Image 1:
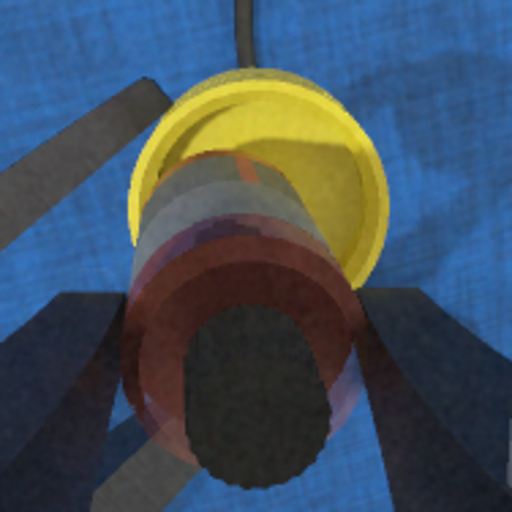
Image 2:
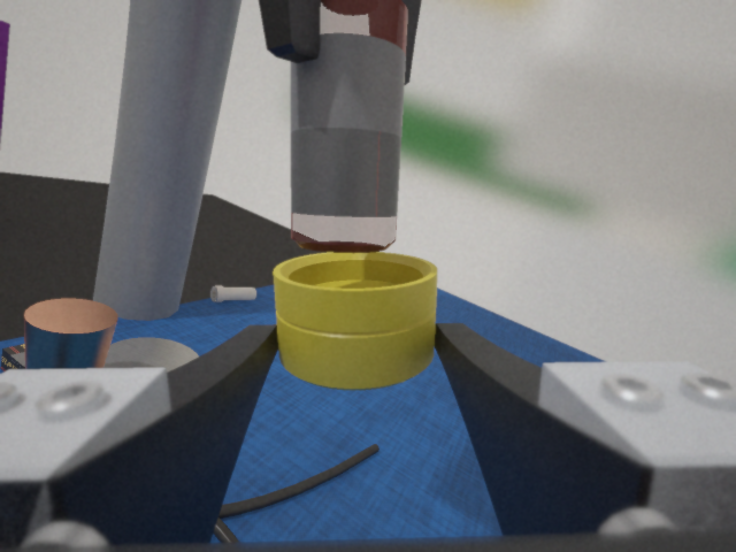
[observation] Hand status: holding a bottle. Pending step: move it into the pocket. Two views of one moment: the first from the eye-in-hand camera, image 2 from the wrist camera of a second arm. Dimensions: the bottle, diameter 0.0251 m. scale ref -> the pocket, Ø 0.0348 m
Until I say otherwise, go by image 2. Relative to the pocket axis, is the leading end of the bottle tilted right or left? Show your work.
Leading end at [343, 246]
50 mm back along its center line: [349, 16]
If it were straight, that would be at [339, 10]
The difference has a component of 10.2 px right
At about 4.72 px/mm, that's 10.2 / 4.72 = 2.2 mm
Its back end leans asin(2.2 / 50) = 3° that way, so its leading end points left
So: left

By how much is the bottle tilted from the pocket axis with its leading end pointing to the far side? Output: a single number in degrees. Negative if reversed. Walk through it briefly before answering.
Leading end at [343, 246]
50 mm back along its center line: [349, 16]
If it were straight, that would be at [339, 10]
The difference has a component of 4.7 px to the far side
At about 1.88 px/mm, that's 4.7 / 1.88 = 2.5 mm
Its back end leans asin(2.5 / 50) = 3° that way, so its leading end points to the near side
So: -3

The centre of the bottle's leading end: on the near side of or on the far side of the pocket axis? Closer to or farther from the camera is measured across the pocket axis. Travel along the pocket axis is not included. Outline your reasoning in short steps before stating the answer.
Image 2: leading end at [343, 246], pocket at [356, 266]
Image 1: leading end at [222, 227], pocket at [260, 211]
Let g be the gap along the axis, d the offset away from image 2's camera, and s the offset to the right in image 2
s ≈ -3.0 mm
In image 2 it looks 5.0 mm out along the axis: 0.97 g + 0.24 d = 5.0
In image 1 it looks -5.9 mm across the axis (right is positive): 0.81 d + 0.58 s = -5.9
Solving: g = 6.4 mm, d = -5.1 mm
So: near side
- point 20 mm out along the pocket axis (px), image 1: [263, 245]
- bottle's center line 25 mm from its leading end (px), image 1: [232, 277]
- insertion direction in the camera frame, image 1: [-0.07, -0.20, 0.98]
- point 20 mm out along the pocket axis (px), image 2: [355, 188]
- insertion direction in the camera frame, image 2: [0.00, 0.97, 0.26]
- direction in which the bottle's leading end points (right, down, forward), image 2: [-0.04, 0.98, 0.21]
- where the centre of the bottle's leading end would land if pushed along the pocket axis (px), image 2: [344, 272]
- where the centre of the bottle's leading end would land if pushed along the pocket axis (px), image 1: [223, 217]

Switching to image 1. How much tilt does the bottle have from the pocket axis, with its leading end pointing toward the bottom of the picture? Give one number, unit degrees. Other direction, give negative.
0
